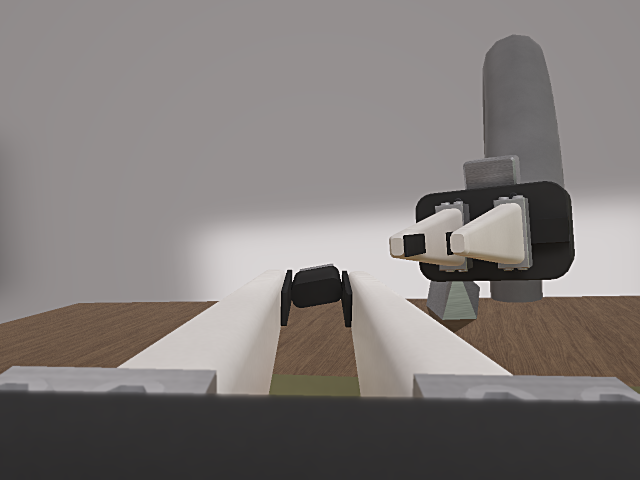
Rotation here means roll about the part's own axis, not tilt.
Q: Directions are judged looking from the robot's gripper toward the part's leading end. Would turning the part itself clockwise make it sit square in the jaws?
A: yes
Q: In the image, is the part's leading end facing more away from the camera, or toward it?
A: away
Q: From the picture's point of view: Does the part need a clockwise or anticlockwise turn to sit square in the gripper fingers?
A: clockwise
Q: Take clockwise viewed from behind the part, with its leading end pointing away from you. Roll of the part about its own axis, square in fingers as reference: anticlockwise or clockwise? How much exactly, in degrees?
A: anticlockwise, 11°
